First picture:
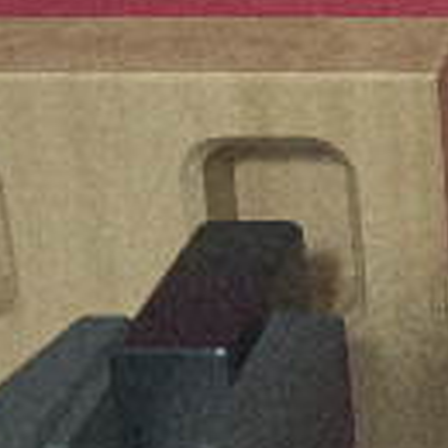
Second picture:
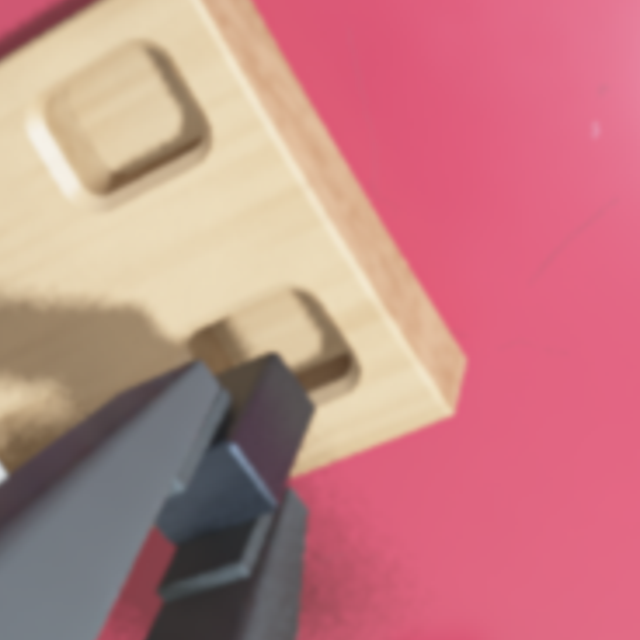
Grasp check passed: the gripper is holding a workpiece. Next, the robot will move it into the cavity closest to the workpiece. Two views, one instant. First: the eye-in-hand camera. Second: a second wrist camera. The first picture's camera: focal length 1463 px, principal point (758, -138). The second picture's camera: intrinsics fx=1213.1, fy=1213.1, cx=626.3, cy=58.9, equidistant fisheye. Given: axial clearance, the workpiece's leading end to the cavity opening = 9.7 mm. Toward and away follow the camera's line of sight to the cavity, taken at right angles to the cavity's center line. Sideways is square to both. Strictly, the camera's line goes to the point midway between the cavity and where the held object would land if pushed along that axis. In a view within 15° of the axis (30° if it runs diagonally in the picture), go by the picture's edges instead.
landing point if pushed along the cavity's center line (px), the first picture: (283, 248)
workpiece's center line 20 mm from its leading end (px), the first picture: (194, 403)
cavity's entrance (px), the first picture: (274, 242)
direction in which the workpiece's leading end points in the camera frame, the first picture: [0.00, -0.29, 0.96]
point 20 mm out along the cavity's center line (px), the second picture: (228, 431)
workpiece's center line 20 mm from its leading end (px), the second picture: (208, 477)
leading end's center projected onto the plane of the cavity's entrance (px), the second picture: (264, 368)
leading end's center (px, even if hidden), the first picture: (257, 293)
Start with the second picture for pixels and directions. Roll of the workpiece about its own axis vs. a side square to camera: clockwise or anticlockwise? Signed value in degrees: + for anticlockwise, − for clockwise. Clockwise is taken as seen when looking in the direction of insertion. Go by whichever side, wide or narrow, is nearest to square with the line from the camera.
-33
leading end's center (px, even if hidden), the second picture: (247, 400)
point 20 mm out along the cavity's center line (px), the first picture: (216, 340)
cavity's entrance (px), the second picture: (265, 361)
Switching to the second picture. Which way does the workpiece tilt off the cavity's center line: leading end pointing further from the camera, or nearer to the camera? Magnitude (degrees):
0°
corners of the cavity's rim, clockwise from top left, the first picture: (192, 151), (338, 151), (354, 329), (214, 329)
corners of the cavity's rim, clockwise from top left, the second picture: (174, 343), (298, 287), (358, 378), (234, 429)
